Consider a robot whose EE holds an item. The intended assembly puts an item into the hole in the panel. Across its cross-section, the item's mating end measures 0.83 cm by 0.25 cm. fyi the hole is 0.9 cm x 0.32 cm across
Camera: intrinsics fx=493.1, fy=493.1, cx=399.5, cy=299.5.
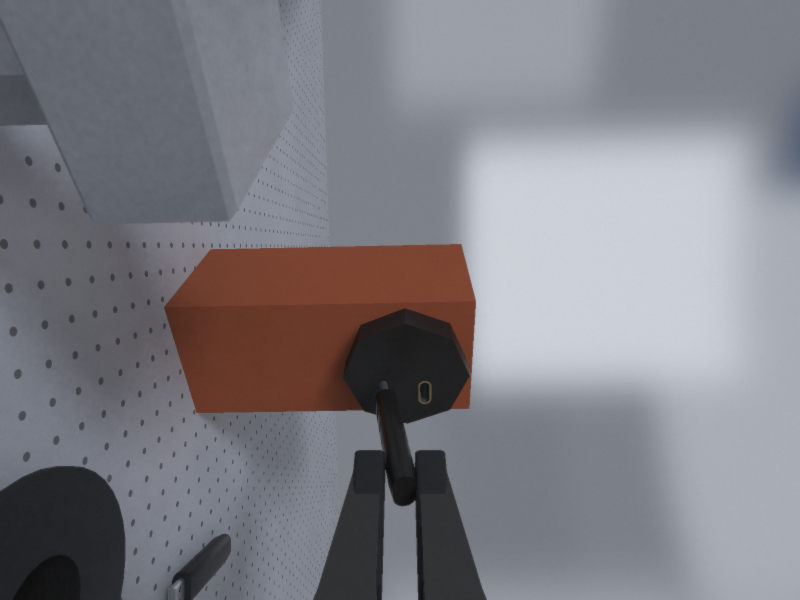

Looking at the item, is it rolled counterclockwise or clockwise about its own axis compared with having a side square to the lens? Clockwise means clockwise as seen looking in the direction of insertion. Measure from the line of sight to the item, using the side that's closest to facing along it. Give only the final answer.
Clockwise
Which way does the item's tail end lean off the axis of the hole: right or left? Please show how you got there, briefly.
Tip at [383, 391]
30 mm back along its center line: [395, 449]
If it were straight, that would be at [380, 461]
The difference has a component of 15.8 px right
At about 3.55 px/mm, that's 15.8 / 3.55 = 4.5 mm
Its tail end leans asin(4.5 / 30) = 9° that way, so its tip points left
So: Right
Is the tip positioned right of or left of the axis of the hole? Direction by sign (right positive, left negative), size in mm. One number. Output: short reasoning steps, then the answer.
Tip at [383, 391], hole at [424, 392]
Gap along the axis ≈ 4.3 mm
Pushed straight in, it lands at [383, 382]
Its miss has a component of 40.9 px left
Scale that way ≈ 2.89 px/mm
Offset = 40.9 / 2.89 = 14.2 mm
So: -14.2
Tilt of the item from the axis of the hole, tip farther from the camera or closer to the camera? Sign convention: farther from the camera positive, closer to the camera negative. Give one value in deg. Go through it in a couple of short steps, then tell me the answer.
Tip at [383, 391]
30 mm back along its center line: [395, 449]
If it were straight, that would be at [380, 461]
The difference has a component of 10.2 px closer to the camera
At about 2.5 px/mm, that's 10.2 / 2.5 = 4.1 mm
Its tail end leans asin(4.1 / 30) = 8° that way, so its tip points farther from the camera
So: 8
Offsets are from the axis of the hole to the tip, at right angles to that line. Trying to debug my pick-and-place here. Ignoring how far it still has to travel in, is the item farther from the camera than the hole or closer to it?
Closer
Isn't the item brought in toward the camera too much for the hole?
Yes
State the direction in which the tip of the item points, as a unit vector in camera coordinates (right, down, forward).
[-0.14, -0.38, 0.92]
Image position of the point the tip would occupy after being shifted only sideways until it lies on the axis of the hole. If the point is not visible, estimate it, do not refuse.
[425, 401]
